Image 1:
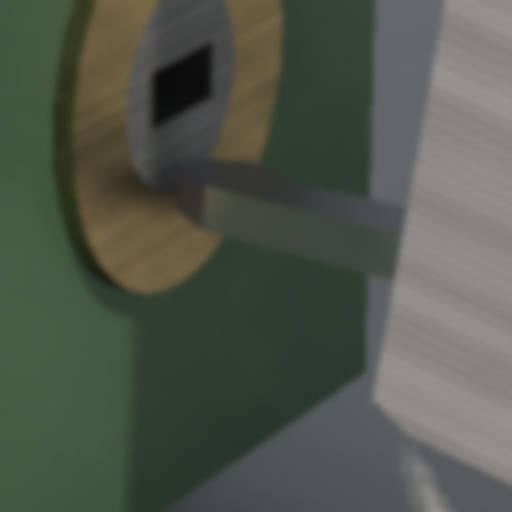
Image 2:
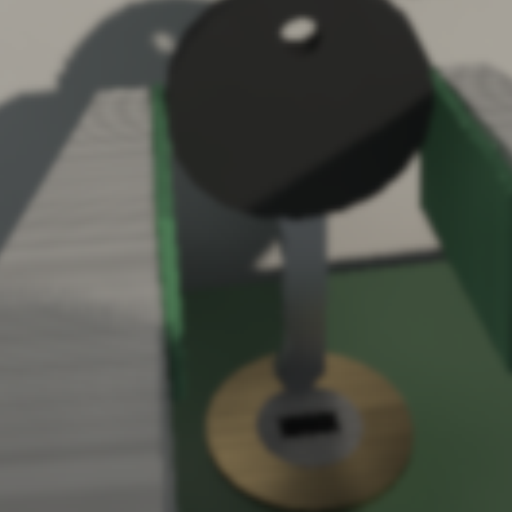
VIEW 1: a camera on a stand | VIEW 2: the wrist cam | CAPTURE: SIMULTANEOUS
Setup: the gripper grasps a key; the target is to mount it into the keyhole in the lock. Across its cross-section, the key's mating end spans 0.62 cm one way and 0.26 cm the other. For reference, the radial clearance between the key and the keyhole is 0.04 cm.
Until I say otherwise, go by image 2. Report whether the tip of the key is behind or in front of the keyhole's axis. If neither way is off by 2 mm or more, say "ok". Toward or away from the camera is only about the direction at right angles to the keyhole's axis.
Behind

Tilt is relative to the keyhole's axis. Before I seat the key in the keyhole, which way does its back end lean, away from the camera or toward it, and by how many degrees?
Away from the camera, by 3 degrees.

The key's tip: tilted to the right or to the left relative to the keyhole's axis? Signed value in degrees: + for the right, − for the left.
0

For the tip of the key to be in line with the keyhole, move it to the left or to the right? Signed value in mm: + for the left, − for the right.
-1.3

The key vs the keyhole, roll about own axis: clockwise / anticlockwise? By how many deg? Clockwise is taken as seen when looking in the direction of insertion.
Clockwise, 3°
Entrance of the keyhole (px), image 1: (181,85)
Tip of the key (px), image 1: (185,184)
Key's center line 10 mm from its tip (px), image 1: (341,223)
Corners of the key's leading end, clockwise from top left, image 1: (178,165), (195,158), (191,202), (175,210)
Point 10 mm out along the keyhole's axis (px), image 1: (339,115)
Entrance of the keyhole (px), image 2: (309,424)
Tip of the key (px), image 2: (297,386)
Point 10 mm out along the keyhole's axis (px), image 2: (309,362)
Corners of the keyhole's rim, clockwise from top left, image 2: (276,417), (335,410), (341,432), (281,439)
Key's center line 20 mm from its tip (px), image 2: (298,251)
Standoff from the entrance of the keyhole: 0.2 mm
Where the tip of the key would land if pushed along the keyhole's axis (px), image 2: (297,387)
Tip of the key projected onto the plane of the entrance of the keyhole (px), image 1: (181,183)
